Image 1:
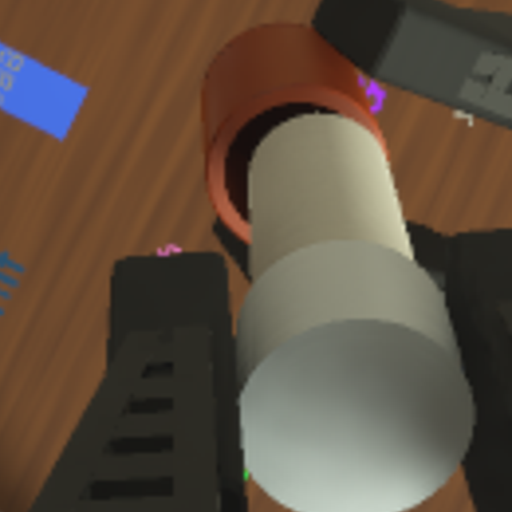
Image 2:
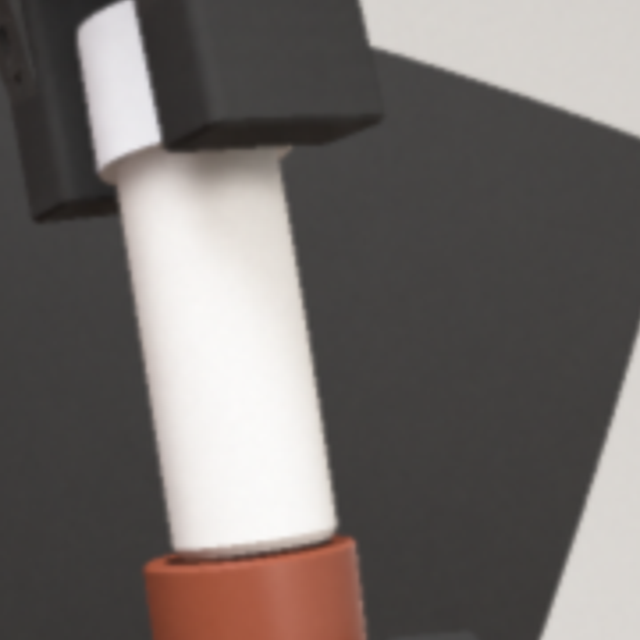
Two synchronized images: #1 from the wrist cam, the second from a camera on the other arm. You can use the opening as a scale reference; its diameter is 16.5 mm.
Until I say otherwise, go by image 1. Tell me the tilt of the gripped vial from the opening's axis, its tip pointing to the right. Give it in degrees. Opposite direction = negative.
2.2

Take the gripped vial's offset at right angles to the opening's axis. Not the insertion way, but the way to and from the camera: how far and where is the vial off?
0.9 mm too far from the camera

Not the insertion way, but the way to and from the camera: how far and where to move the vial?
0.9 mm closer to the camera

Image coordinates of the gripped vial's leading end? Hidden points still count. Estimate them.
(318, 176)

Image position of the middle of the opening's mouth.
(297, 172)

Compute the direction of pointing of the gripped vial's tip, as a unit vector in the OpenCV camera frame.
[0.02, -0.35, 0.94]

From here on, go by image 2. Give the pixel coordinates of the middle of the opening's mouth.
(248, 551)

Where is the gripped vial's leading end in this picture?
(256, 547)

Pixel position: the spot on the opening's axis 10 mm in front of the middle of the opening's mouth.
(235, 447)

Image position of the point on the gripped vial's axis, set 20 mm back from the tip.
(224, 338)

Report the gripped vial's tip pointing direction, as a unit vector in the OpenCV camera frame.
[0.15, 0.98, 0.08]

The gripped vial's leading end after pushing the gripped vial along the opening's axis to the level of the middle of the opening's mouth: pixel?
(257, 552)

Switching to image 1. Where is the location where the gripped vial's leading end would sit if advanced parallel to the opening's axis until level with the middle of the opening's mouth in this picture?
(317, 174)

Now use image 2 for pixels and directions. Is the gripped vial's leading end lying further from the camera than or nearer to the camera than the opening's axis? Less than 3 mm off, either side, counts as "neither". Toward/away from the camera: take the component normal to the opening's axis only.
neither

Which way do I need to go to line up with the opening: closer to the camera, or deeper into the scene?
Deeper into the scene.
